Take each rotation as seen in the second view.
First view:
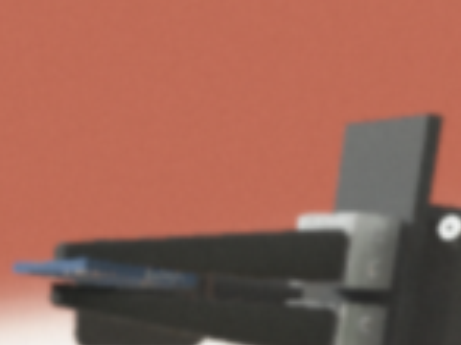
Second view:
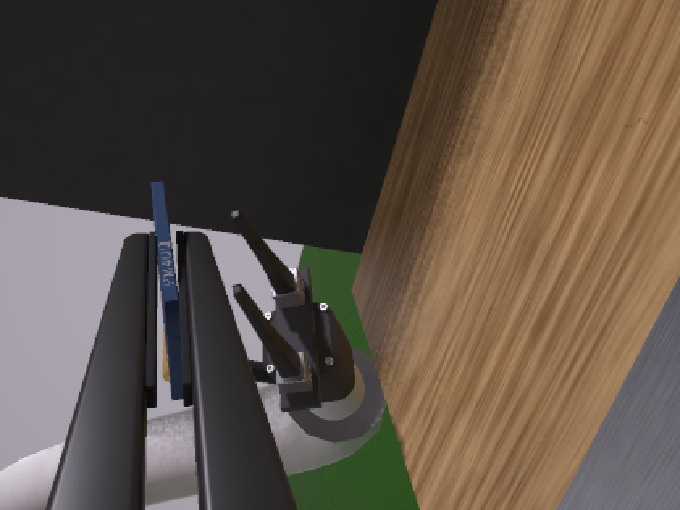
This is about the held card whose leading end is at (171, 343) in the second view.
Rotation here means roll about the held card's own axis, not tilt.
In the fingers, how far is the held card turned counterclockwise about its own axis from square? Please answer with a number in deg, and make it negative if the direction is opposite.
4
